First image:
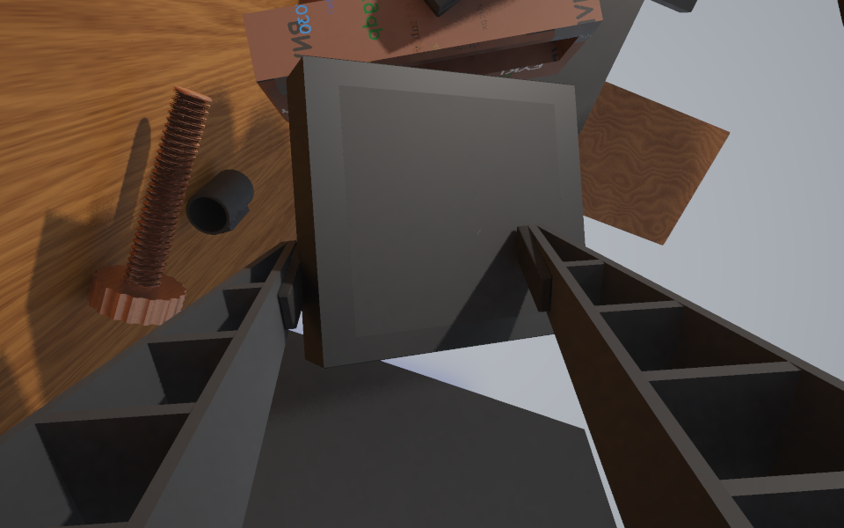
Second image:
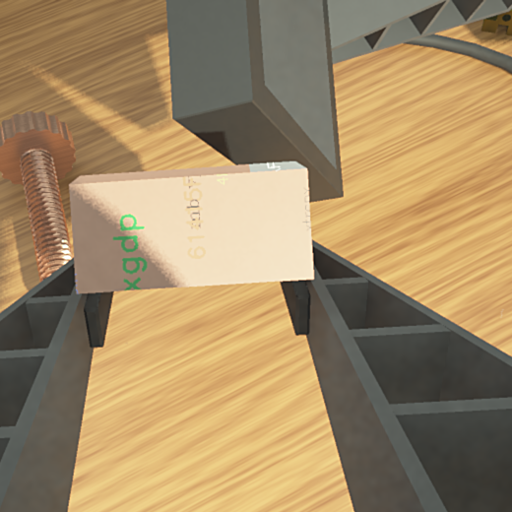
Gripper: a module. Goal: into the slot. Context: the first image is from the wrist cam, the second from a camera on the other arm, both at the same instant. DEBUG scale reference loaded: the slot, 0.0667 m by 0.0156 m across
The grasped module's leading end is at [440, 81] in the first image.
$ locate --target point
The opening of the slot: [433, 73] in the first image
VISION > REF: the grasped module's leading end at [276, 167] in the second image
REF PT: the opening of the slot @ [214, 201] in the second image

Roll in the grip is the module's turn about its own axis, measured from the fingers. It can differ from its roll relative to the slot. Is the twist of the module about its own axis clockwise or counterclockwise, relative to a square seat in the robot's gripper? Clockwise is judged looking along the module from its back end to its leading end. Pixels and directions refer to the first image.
Clockwise
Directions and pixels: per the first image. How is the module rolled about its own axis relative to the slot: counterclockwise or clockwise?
Clockwise
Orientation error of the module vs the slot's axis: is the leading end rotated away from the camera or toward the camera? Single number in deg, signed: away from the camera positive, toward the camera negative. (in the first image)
1
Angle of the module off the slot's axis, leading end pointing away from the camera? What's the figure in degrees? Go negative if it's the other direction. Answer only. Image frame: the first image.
1
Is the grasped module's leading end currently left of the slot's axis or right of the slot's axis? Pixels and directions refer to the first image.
Right
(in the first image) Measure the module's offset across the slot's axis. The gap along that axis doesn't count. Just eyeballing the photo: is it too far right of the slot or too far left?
It's too far right.
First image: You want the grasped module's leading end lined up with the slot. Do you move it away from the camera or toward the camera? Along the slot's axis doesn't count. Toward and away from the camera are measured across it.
Away
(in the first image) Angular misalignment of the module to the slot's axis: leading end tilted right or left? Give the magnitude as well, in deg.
Right, 7°
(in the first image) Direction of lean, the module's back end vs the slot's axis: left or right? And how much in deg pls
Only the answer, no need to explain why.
Left, 7°
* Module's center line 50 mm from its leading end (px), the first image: [456, 311]
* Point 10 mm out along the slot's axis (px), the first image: [441, 114]
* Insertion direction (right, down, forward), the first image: [-0.19, -0.98, -0.01]
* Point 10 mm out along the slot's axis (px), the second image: [211, 150]
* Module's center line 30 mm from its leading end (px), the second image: [266, 21]
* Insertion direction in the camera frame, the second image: [0.06, 1.00, 0.02]
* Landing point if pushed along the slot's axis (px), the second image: [278, 197]
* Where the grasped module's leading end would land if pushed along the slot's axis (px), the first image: [435, 54]
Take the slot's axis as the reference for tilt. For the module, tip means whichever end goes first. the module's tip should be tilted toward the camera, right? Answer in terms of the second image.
no
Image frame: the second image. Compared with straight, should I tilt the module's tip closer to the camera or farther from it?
Farther from the camera.
